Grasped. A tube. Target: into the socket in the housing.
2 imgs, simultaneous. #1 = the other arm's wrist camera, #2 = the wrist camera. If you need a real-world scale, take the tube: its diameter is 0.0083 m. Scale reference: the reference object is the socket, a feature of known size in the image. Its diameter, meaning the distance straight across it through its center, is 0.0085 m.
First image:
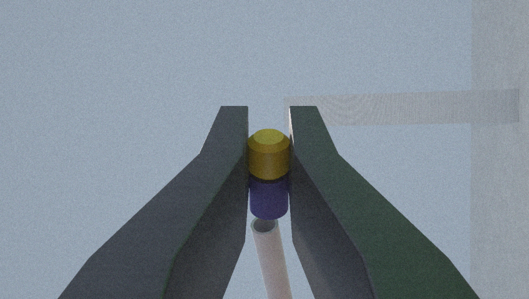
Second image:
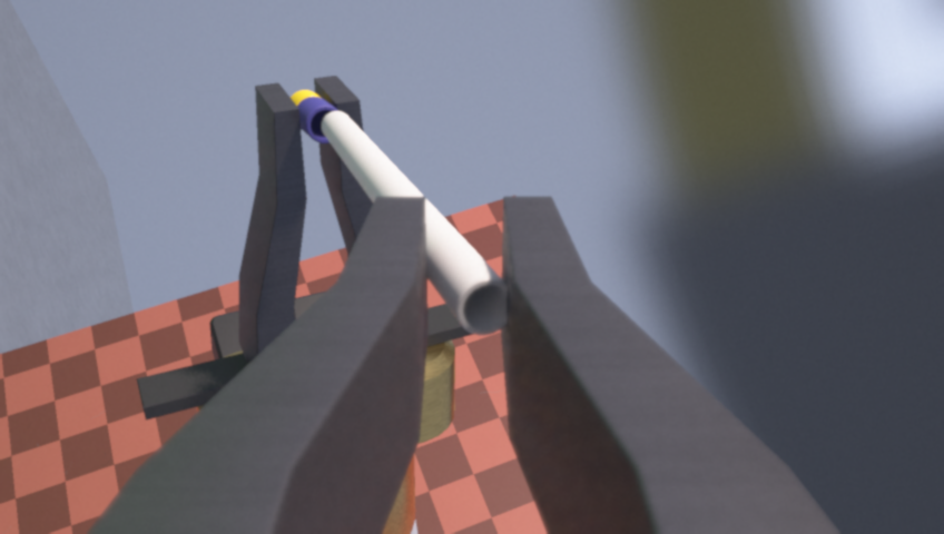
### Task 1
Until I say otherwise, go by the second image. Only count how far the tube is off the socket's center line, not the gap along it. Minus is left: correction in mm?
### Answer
-1.3 mm
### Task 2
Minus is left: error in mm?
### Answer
1.3 mm
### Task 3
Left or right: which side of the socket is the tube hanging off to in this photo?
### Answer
right
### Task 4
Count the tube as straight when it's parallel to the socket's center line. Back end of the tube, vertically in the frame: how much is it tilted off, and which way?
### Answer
4°, up
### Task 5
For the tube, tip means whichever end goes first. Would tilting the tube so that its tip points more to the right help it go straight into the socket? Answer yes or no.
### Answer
no
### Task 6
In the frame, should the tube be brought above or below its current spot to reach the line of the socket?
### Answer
Below
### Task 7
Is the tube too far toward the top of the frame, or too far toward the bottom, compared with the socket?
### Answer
Too far toward the top
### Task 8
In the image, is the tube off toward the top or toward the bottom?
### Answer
Top
